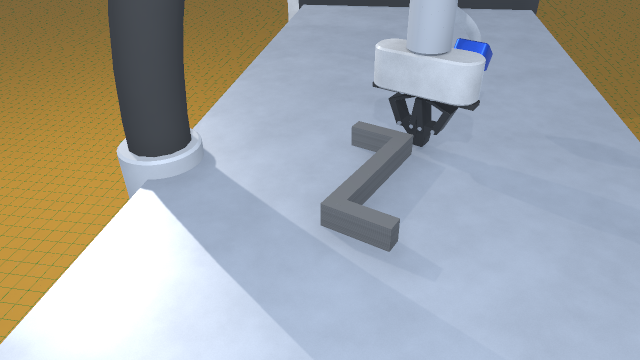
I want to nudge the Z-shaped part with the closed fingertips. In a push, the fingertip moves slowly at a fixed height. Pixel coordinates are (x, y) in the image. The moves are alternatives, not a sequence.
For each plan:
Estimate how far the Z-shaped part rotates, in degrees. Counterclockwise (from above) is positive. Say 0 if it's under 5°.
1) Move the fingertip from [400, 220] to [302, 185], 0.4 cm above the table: -43
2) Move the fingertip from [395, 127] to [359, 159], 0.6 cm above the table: 7
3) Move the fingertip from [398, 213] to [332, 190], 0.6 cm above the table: -28
